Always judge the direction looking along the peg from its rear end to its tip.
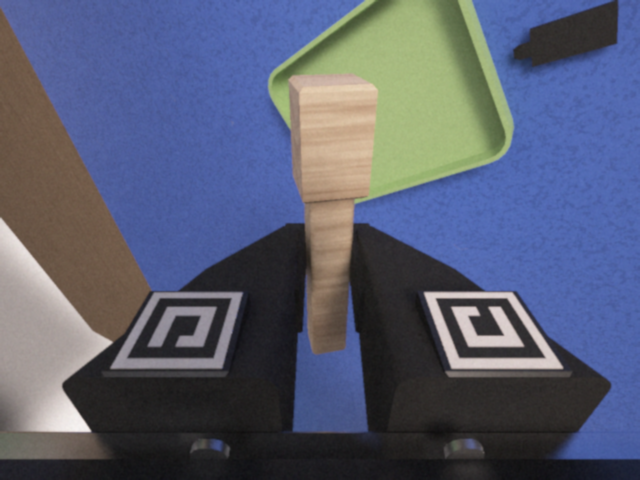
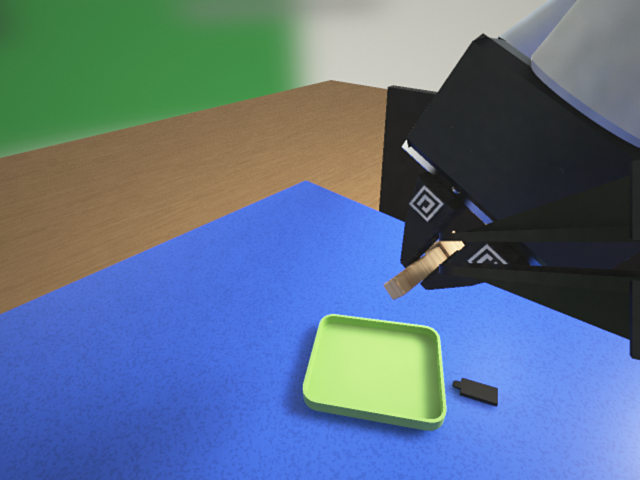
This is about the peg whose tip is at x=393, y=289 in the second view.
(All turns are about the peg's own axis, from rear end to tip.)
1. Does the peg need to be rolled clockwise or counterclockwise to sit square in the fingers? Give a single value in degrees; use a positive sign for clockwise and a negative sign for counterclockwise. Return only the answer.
12
